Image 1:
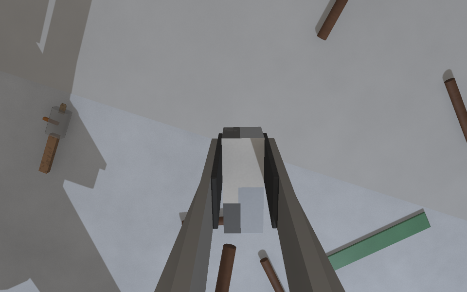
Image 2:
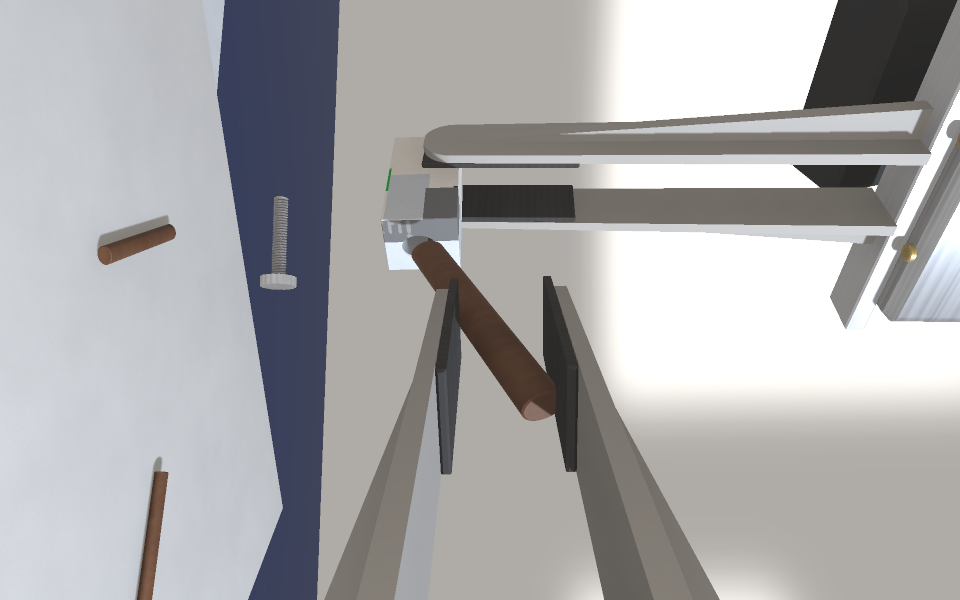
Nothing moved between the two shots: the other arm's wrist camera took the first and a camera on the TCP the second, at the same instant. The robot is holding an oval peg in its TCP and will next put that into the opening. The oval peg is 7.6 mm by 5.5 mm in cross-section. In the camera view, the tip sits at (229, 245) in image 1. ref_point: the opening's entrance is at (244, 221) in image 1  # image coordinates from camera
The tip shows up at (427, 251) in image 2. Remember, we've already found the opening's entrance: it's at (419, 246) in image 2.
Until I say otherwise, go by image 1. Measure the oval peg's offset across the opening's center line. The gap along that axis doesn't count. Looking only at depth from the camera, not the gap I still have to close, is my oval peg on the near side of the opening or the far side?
It's on the near side.
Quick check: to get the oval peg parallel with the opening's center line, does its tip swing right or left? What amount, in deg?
11 degrees left
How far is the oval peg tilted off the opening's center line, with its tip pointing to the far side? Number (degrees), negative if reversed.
22
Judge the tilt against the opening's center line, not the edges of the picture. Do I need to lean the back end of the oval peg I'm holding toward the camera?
No.
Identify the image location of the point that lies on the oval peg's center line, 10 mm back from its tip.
(225, 269)
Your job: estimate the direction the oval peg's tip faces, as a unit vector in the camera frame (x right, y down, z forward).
[0.18, -0.98, 0.10]
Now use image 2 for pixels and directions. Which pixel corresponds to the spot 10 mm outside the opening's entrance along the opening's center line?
(416, 273)
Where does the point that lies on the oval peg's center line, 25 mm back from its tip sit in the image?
(466, 304)
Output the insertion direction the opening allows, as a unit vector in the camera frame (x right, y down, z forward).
[0.00, -0.68, 0.74]
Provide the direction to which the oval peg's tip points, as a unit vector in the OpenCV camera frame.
[-0.37, -0.47, 0.80]
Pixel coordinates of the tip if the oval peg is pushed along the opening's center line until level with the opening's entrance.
(429, 226)
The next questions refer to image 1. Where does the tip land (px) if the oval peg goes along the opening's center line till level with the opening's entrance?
(229, 224)
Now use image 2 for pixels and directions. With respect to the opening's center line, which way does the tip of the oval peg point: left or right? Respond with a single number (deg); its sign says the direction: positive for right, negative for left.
-20
